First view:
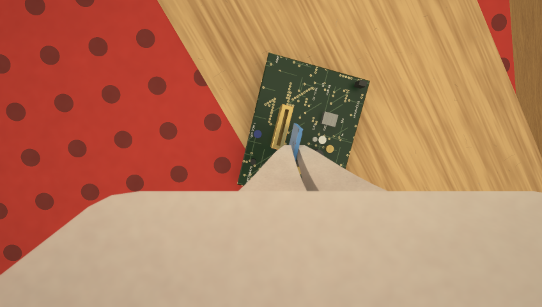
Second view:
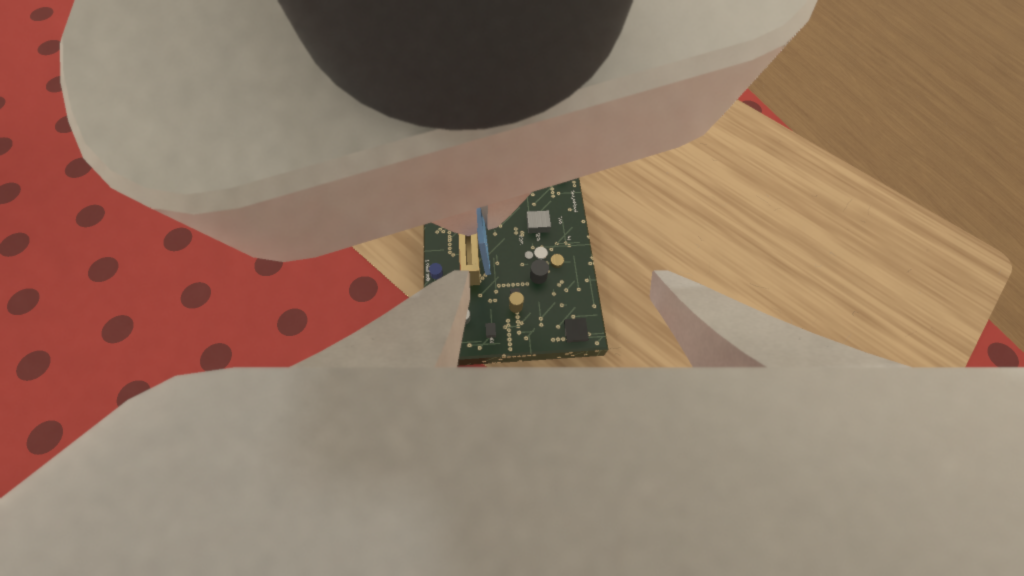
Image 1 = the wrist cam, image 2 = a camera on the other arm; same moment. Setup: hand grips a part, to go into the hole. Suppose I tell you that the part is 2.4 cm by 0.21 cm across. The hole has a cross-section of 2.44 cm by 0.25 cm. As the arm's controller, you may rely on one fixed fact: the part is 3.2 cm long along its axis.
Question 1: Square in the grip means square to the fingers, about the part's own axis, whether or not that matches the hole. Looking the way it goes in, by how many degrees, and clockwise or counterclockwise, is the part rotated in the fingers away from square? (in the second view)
It's rotated 11.5° clockwise away from square.
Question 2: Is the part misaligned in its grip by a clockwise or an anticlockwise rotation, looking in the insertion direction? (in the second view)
Clockwise
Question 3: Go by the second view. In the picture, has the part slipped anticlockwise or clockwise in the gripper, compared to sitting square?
clockwise
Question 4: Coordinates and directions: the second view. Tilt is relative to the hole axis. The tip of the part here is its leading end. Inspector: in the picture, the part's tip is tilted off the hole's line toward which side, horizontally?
Right
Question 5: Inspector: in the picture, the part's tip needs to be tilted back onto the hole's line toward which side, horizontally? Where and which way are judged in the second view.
Left
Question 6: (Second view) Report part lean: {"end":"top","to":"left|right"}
{"end":"top","to":"left"}
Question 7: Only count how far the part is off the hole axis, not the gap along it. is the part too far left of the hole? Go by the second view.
no
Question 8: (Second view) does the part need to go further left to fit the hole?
yes
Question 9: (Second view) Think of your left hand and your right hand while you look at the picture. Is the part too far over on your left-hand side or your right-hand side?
It's too far over on the right-hand side.
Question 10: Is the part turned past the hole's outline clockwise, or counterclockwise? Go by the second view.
counterclockwise
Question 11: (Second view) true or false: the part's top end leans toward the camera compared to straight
true
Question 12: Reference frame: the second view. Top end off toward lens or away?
toward
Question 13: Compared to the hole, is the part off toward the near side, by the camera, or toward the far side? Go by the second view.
Toward the near side, 7.9 mm.
